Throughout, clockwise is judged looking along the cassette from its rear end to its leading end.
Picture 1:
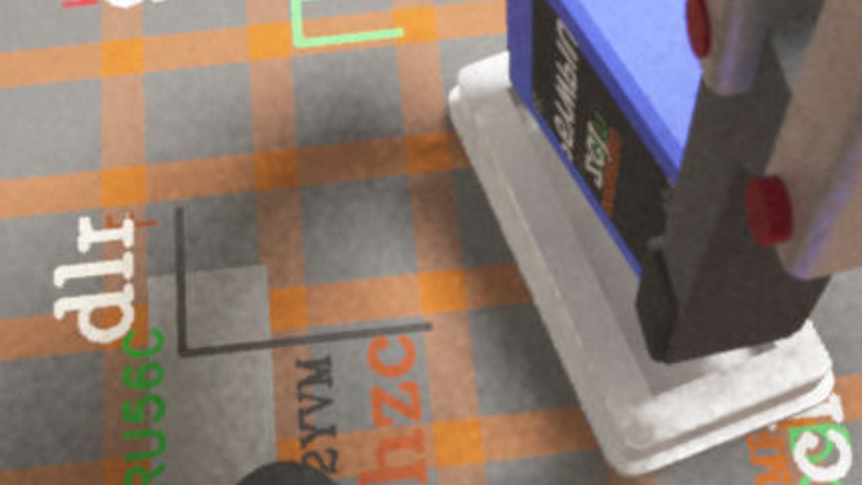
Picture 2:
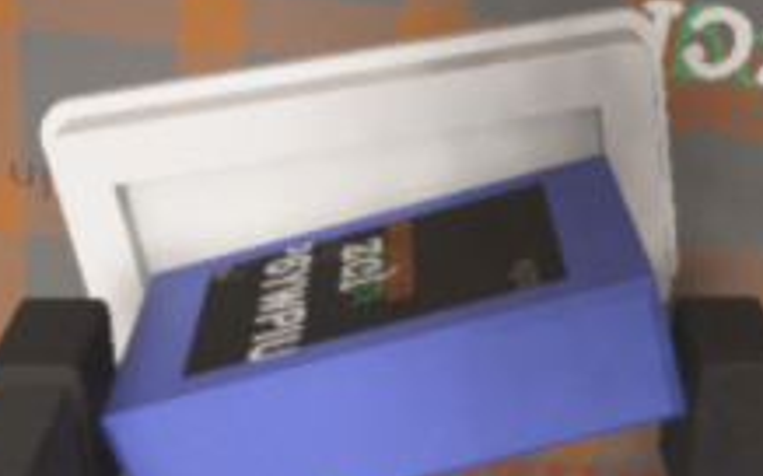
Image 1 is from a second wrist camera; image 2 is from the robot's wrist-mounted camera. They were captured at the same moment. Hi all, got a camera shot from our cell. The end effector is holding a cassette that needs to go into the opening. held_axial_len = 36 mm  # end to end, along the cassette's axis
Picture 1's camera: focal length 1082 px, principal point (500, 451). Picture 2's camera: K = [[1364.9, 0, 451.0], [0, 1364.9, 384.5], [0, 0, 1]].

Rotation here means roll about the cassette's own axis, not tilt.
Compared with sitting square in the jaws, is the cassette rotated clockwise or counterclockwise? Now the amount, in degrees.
15.9° counterclockwise
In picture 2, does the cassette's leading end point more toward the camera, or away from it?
away
